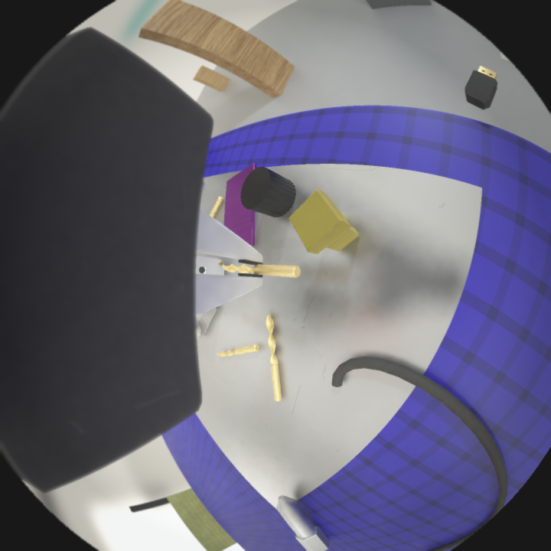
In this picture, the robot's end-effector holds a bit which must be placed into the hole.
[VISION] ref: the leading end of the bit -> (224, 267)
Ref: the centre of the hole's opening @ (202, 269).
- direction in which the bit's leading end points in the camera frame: [-0.70, -0.08, 0.71]
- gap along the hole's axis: 41.0 mm
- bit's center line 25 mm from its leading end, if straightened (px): (245, 266)
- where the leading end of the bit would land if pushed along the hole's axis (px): (201, 269)
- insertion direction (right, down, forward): [-0.72, -0.01, 0.70]
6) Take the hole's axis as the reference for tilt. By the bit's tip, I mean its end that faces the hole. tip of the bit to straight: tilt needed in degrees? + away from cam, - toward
-2°
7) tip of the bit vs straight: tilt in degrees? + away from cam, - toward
+2°
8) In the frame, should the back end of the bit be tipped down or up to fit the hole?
up
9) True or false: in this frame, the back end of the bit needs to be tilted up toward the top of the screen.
True
